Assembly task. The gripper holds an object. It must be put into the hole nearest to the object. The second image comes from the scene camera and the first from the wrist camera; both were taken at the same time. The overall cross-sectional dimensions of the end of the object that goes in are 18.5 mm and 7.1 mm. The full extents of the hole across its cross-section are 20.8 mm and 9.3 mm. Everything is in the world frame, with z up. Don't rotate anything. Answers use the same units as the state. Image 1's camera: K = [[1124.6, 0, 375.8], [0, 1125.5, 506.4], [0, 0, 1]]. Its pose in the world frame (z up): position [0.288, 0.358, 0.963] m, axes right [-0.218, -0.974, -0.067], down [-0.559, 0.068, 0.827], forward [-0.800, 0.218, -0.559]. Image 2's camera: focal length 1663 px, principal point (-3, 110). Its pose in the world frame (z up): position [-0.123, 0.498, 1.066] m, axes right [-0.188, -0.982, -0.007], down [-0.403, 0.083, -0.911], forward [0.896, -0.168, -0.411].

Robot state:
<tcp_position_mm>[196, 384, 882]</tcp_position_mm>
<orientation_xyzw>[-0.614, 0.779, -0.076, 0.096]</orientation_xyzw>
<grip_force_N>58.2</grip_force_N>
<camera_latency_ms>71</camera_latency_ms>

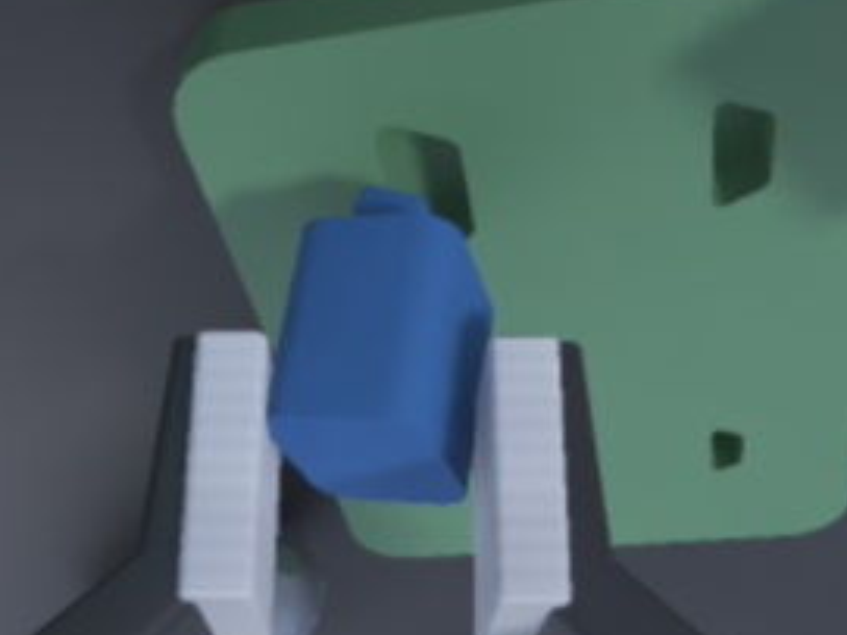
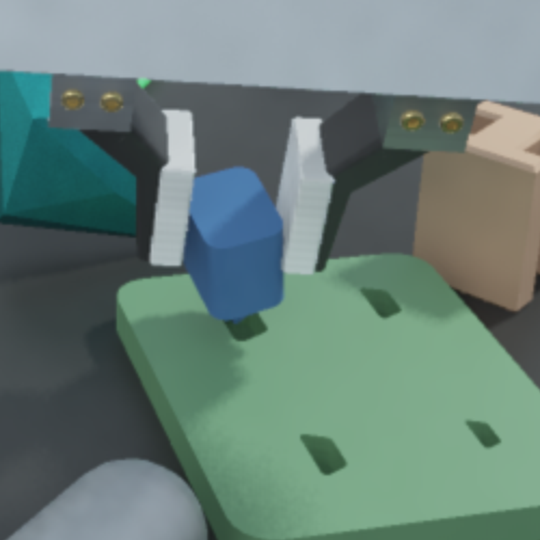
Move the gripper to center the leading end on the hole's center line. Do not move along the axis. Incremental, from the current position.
[0, -2, 0]
